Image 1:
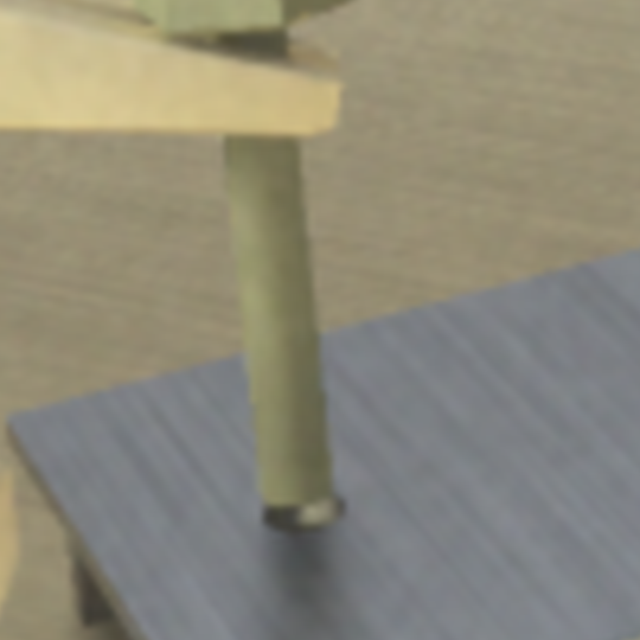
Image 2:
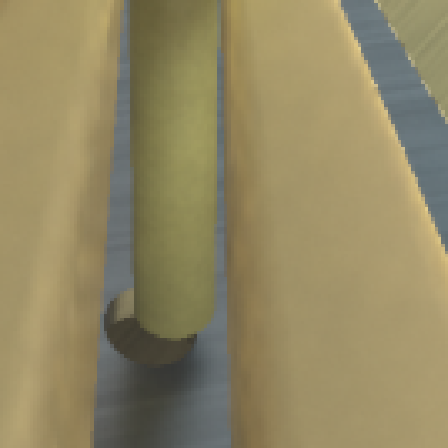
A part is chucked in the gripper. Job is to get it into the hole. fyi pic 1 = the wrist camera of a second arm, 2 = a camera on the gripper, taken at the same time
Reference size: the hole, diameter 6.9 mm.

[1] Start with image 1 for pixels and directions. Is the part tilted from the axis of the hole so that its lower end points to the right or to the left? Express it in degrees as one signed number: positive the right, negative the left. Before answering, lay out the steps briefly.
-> Lower end at [298, 495]
30 mm back along its center line: [260, 136]
If it were straight, that would be at [264, 153]
The difference has a component of 2.3 px to the left
At about 12.93 px/mm, that's 2.3 / 12.93 = 0.2 mm
Its tail end leans asin(0.2 / 30) = 0° that way
Answer: 0

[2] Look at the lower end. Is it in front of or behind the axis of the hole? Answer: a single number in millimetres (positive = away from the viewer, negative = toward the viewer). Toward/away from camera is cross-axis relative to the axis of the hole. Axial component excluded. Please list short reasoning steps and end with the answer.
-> Image 1: lower end at [298, 495], hole at [303, 511]
Image 2: lower end at [174, 307], hole at [150, 325]
Let g be the gap along the axis, d the offset away from image 1's camera, and s the offset to the right in image 1
s ≈ -0.3 mm
In image 1 it looks 1.3 mm out along the axis: 0.87 g + 0.49 d = 1.3
In image 2 it looks 1.4 mm across the axis (right is positive): -0.99 d - 0.15 s = 1.4
Solving: g = 2.3 mm, d = -1.4 mm
Answer: -1.4

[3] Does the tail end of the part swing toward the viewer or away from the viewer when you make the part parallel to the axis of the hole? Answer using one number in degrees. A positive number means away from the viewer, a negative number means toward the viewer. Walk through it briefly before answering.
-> If it were straight, the part would be seen about 61° from end-on
It's seen about 69° from end-on
Its tail end leans 69 - 61 = 8° away from the viewer, so its lower end points toward the viewer
Answer: -8

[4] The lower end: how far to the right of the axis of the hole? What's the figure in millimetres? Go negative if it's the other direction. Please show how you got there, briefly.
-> Lower end at [298, 495], hole at [303, 511]
Gap along the axis ≈ 2.3 mm
Pushed straight in, it lands at [300, 520]
Its miss has a component of 3.8 px to the left
Scale that way ≈ 12.57 px/mm
Offset = 3.8 / 12.57 = 0.3 mm
Answer: -0.3
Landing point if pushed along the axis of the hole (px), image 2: [170, 329]
